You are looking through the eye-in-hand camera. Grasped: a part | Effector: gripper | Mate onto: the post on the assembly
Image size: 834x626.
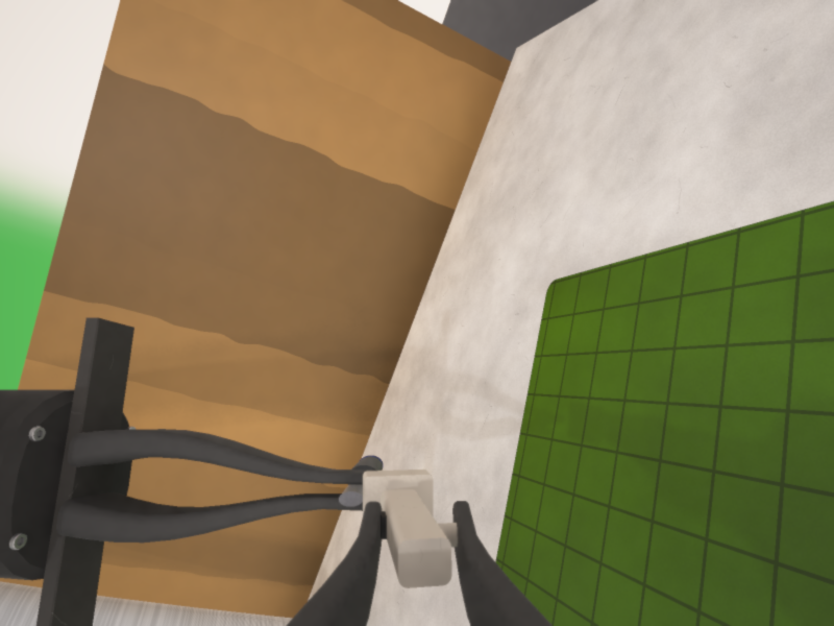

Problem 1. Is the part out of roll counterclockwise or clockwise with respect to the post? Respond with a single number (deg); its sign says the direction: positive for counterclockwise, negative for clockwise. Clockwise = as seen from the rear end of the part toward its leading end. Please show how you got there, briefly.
Across its leading end, its midline runs from (362, 499) to (427, 497)
Matched to the post, that would run from (362, 499) to (427, 497)
So it's rolled about 0°
Final answer: 0

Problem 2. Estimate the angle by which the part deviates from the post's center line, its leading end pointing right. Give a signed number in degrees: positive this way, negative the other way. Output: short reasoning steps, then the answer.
Leading end at (395, 498)
50 mm back along its center line: (423, 559)
If it were straight, that would be at (397, 534)
The difference has a component of 26.8 px right
At about 5.2 px/mm, that's 26.8 / 5.2 = 5.2 mm
Its rear end leans asin(5.2 / 50) = 6° that way, so its leading end points left
Final answer: -6

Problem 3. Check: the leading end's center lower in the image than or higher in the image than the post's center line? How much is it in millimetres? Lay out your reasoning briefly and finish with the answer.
Leading end at (395, 498), post at (351, 499)
Gap along the axis ≈ 1.7 mm
Pushed straight on, it lands at (395, 497)
Its miss has a component of 1.1 px up in the image
Scale that way ≈ 3.61 px/mm
Offset = 1.1 / 3.61 = 0.3 mm
Final answer: 0.3 mm higher

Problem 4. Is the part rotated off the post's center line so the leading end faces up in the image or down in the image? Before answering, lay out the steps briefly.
Leading end at (395, 498)
50 mm back along its center line: (423, 559)
If it were straight, that would be at (397, 534)
The difference has a component of 26.1 px down in the image
At about 5.62 px/mm, that's 26.1 / 5.62 = 4.6 mm
Its rear end leans asin(4.6 / 50) = 5° that way, so its leading end points up in the image
Final answer: Up
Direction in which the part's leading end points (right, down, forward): [-0.15, 0.13, 0.98]
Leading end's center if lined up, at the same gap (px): (350, 499)
